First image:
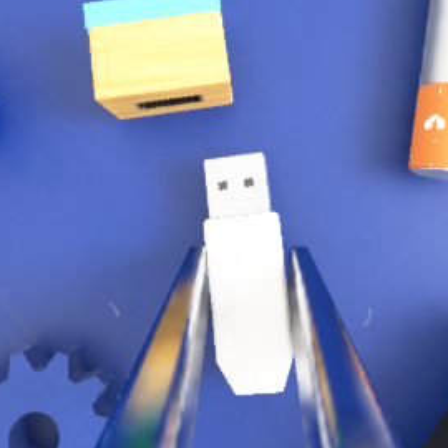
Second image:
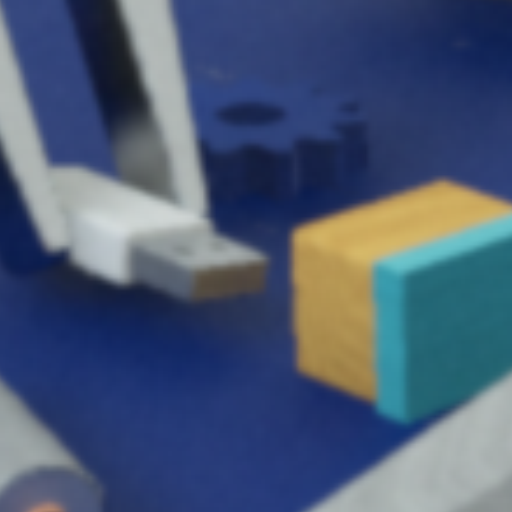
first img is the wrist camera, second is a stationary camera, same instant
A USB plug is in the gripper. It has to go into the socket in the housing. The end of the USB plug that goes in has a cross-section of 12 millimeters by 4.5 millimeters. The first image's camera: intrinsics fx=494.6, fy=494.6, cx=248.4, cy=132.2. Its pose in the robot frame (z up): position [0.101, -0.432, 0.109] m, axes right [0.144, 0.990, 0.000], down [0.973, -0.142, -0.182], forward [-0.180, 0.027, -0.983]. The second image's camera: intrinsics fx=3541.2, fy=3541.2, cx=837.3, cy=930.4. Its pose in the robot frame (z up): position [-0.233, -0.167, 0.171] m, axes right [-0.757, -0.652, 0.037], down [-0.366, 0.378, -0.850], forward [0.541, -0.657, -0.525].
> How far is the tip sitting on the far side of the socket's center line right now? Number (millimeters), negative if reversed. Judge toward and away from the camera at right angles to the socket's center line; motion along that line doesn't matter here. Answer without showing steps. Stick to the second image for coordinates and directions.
-9.5
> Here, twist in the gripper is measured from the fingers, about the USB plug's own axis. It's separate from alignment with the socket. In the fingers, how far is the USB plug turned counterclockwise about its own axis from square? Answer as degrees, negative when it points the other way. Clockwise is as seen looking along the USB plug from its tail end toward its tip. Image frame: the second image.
9
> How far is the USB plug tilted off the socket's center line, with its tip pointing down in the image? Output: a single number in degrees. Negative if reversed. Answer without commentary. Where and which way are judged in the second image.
1
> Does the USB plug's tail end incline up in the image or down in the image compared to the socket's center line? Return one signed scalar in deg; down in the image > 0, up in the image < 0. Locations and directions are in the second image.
-1
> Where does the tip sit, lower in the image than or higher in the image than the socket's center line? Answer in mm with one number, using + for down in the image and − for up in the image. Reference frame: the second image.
6.8
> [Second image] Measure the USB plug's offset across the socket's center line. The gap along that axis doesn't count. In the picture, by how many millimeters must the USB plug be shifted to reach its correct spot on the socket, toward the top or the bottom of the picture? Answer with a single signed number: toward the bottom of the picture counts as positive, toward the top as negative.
-6.8 mm
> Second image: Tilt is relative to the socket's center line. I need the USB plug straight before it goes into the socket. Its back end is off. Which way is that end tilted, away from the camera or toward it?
Away from the camera.
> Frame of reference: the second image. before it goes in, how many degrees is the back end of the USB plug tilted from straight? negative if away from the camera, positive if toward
-2°
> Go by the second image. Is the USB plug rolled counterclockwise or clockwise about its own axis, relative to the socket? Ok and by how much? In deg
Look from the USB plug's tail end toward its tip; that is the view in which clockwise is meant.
Counterclockwise, 9°
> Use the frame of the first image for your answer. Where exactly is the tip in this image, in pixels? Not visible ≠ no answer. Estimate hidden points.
[234, 157]
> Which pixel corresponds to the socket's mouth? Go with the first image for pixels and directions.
[169, 102]
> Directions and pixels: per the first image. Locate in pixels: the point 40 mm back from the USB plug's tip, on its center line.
[257, 364]
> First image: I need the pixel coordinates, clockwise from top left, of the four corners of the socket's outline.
[136, 103], [198, 94], [201, 101], [141, 109]
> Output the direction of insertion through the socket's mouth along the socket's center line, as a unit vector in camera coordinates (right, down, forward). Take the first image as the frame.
[-0.14, -0.97, 0.18]
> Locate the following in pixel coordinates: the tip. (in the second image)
[229, 279]
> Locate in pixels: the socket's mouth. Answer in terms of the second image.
[372, 275]
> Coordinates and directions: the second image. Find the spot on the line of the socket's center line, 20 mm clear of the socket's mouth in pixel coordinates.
[263, 233]
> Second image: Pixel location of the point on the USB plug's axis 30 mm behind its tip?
[78, 215]
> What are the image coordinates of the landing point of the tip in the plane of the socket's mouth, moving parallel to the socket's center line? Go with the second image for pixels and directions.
[301, 308]
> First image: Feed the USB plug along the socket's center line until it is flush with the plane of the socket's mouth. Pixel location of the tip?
[225, 95]
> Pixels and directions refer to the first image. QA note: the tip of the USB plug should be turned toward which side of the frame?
Left
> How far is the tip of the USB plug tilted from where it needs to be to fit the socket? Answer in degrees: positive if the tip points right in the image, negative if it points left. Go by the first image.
+2°
